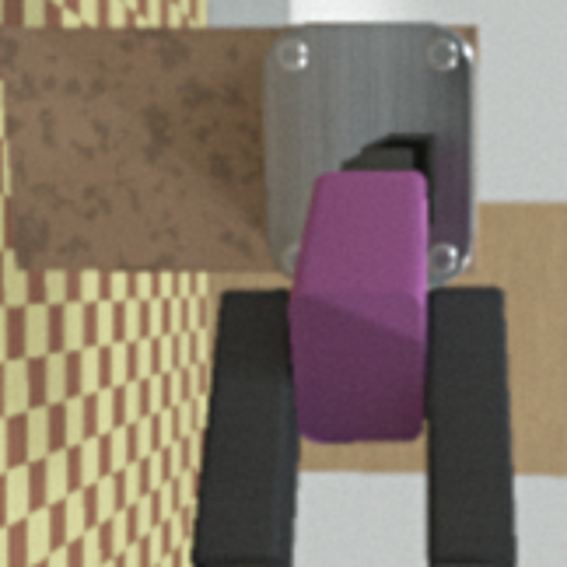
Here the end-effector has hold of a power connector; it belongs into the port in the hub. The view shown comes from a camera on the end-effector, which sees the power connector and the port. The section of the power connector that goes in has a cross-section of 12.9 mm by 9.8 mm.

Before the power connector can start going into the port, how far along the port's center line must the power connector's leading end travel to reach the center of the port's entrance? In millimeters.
Unclear from nearly end-on: about 19 to 40 mm. A look from the side would help.
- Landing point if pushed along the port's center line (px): [395, 175]
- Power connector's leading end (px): [377, 190]
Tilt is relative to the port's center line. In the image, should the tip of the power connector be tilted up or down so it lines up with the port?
down
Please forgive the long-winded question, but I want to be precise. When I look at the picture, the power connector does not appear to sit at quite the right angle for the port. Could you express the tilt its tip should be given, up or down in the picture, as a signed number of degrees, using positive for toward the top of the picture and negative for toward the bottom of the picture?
-18°
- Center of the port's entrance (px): [397, 179]
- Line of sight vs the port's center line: 6°
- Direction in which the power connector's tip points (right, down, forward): [0.01, -0.49, 0.87]
